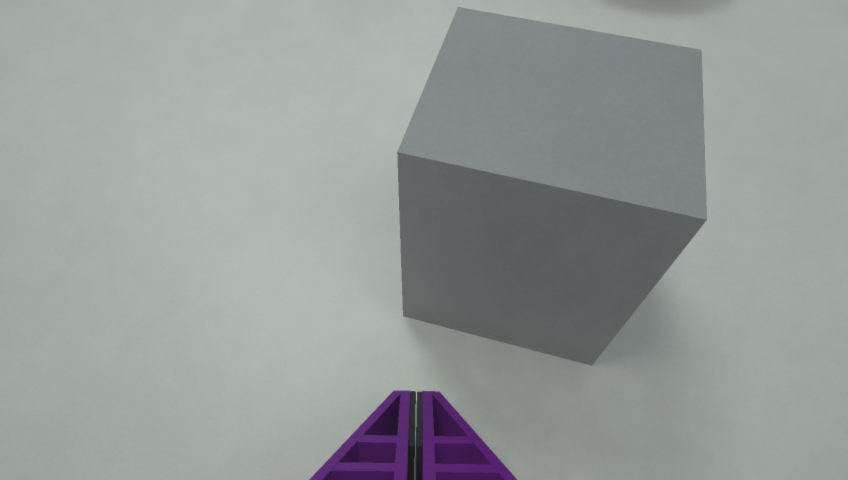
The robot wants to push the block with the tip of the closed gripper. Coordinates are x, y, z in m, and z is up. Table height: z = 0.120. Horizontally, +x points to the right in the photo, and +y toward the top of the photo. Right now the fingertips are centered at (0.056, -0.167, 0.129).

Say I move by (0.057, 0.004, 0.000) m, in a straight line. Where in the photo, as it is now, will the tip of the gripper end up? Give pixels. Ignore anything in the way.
(672, 392)

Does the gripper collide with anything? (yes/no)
no

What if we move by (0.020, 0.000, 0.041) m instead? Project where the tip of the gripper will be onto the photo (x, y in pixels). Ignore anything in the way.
(547, 332)

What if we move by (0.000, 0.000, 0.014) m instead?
(416, 389)

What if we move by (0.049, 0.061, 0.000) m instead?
(591, 192)
